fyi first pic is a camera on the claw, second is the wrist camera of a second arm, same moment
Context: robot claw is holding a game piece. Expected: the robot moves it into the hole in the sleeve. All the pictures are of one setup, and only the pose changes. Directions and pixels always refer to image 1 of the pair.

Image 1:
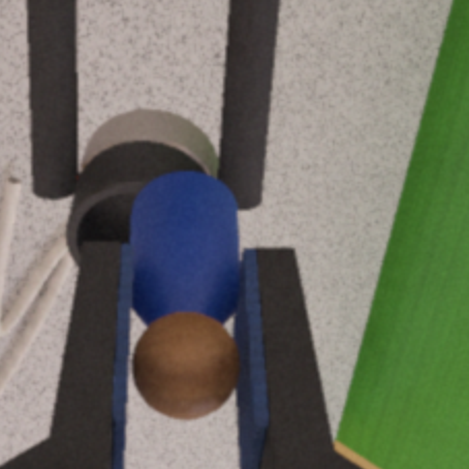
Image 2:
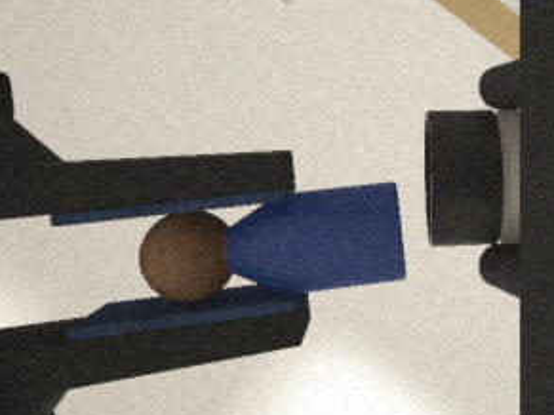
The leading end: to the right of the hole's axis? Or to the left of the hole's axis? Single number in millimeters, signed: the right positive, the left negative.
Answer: 7

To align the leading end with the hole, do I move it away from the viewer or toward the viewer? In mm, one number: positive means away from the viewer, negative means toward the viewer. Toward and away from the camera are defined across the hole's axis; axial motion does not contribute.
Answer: 12

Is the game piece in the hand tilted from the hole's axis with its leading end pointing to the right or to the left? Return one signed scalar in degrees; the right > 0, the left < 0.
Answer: -5

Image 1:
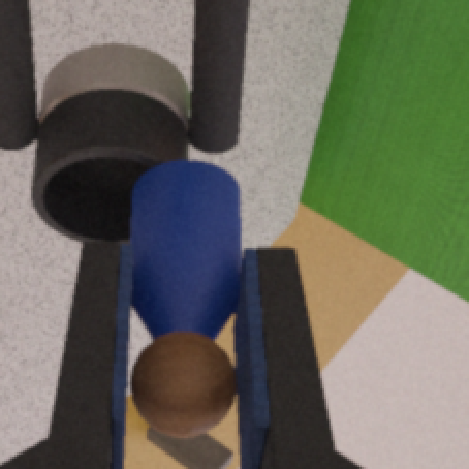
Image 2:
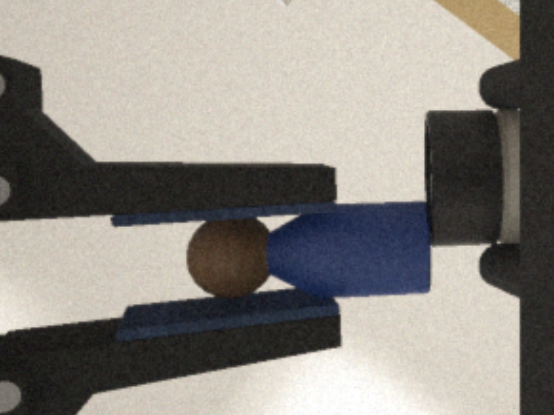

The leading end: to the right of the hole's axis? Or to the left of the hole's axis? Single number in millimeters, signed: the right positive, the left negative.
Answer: 13

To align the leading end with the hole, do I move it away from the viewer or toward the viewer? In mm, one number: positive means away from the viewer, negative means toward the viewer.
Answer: 3

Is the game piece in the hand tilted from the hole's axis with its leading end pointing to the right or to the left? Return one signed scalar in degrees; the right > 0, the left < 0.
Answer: 0
